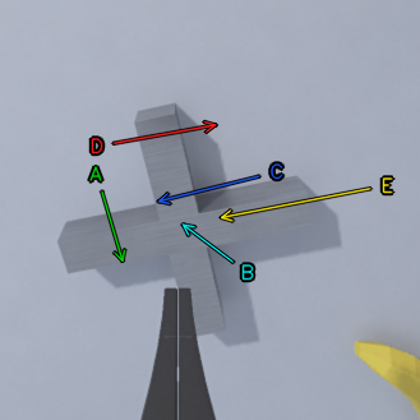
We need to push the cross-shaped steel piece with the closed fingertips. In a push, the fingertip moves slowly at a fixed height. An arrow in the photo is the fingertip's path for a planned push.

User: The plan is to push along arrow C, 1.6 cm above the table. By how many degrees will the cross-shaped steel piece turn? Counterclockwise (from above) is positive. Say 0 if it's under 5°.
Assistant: 17
